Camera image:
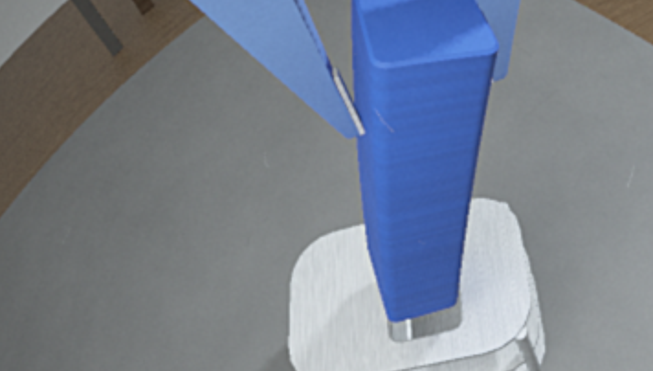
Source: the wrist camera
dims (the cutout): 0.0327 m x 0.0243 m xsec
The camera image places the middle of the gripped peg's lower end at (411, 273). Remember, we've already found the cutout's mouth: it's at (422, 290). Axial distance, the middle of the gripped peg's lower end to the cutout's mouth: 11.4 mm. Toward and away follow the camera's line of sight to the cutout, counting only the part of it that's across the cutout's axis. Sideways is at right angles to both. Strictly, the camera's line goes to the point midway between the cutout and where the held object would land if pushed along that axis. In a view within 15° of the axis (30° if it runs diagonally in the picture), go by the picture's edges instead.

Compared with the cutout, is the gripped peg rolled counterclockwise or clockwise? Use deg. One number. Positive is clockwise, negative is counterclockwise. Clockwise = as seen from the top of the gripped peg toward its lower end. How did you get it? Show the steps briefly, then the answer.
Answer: Across its lower end, its midline runs from (378, 282) to (443, 264)
Matched to the cutout, that would run from (377, 275) to (444, 271)
So it's rolled about 13° counterclockwise
Answer: -13
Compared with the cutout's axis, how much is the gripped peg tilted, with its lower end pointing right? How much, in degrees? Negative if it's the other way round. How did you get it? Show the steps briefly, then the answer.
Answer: Lower end at (411, 273)
50 mm back along its center line: (411, 170)
If it were straight, that would be at (351, 179)
The difference has a component of 55.9 px right
At about 4.06 px/mm, that's 55.9 / 4.06 = 13.8 mm
Its top leans asin(13.8 / 50) = 16° that way, so its lower end points left
Answer: -16
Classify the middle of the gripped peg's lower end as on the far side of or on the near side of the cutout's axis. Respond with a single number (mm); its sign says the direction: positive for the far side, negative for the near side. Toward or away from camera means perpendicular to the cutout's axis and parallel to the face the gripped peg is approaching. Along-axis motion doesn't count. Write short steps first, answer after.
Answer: Lower end at (411, 273), cutout at (422, 290)
Gap along the axis ≈ 11.4 mm
Pushed straight in, it lands at (421, 289)
Its miss has a component of 1.0 px to the far side
Scale that way ≈ 2.5 px/mm
Offset = 1.0 / 2.5 = 0.4 mm
Answer: 0.4
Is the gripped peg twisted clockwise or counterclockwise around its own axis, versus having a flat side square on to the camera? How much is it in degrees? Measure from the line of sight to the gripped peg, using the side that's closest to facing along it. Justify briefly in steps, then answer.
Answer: Across its lower end, its midline runs from (378, 282) to (443, 264)
Square to the camera, that would run from (377, 274) to (444, 272)
So it's rolled about 15° counterclockwise
Answer: 15 deg counterclockwise
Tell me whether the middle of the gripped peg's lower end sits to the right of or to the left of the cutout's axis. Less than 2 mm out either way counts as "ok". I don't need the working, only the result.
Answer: ok
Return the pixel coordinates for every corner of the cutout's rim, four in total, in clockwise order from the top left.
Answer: (387, 256), (453, 241), (461, 327), (391, 342)
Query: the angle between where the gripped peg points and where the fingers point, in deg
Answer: 18
